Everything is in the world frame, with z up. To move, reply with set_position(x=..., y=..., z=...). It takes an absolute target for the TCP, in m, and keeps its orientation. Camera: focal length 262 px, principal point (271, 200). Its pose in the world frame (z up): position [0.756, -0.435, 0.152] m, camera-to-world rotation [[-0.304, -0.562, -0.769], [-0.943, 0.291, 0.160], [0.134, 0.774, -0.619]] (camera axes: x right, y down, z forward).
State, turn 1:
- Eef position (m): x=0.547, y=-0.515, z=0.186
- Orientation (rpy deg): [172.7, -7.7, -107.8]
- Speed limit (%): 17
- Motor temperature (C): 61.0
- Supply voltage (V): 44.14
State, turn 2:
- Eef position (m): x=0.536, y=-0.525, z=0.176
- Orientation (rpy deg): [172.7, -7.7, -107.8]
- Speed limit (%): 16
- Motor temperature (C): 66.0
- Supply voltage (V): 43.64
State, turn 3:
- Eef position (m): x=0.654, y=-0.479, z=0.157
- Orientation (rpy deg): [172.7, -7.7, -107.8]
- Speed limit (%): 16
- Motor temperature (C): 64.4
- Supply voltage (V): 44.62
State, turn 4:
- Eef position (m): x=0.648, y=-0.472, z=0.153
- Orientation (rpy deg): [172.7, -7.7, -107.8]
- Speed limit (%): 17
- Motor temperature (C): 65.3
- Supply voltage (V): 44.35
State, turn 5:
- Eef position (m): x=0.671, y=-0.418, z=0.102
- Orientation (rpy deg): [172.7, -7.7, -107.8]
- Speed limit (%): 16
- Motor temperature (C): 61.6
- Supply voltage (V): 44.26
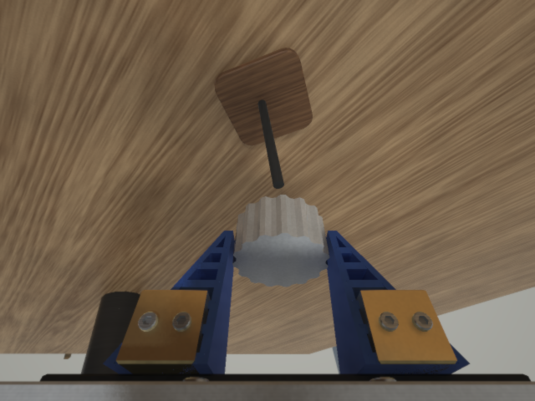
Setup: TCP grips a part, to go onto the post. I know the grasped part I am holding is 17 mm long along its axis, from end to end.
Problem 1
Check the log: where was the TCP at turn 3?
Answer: x=0.654, y=-0.479, z=0.157
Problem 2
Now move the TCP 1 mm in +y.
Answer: set_position(x=0.671, y=-0.417, z=0.102)
